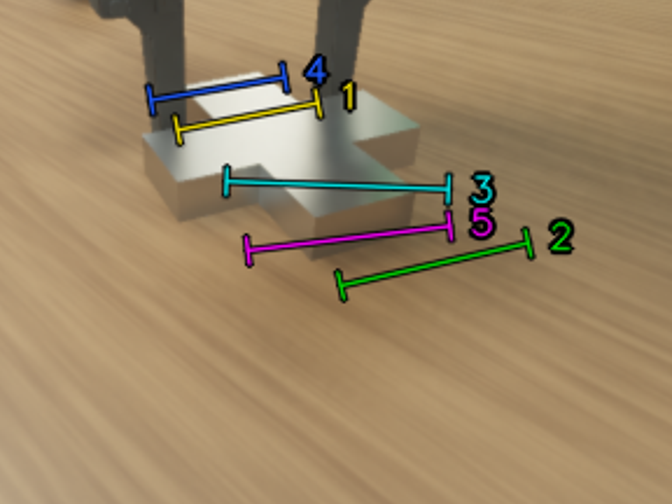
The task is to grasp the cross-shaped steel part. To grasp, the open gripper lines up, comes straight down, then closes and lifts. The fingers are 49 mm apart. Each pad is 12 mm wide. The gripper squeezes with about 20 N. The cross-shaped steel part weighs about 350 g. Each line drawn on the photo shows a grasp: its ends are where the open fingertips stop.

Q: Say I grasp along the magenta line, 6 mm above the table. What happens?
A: It slips out as the fingers close.
